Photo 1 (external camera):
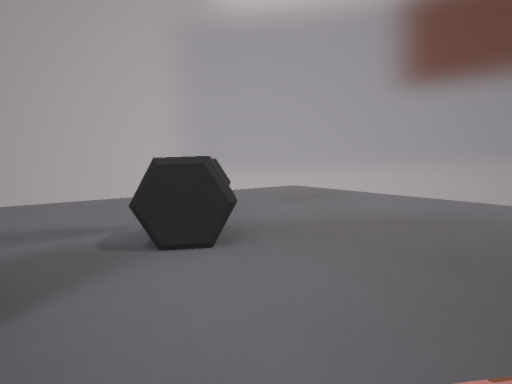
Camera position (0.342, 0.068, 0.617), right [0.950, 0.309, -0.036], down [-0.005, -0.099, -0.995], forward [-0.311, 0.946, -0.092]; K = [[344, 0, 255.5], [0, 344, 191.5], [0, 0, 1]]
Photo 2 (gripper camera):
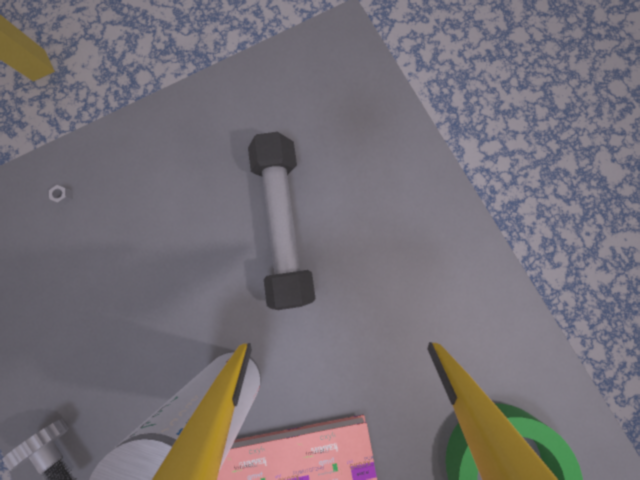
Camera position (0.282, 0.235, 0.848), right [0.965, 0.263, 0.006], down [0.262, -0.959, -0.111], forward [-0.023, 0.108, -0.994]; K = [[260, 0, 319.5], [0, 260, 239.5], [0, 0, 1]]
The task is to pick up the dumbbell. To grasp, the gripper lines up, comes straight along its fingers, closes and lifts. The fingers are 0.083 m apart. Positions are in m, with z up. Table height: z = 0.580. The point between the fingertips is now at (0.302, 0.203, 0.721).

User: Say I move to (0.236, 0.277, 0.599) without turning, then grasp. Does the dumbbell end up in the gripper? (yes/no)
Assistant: yes

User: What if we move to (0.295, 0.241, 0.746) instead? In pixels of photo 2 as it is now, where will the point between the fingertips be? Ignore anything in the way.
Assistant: (354, 262)

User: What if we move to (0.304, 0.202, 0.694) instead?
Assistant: (339, 334)

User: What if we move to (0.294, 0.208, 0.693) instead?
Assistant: (325, 318)

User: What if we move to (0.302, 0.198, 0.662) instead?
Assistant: (331, 327)

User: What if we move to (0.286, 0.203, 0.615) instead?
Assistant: (312, 305)

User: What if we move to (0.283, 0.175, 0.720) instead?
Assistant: (284, 395)

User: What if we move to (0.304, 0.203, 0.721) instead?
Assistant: (344, 346)
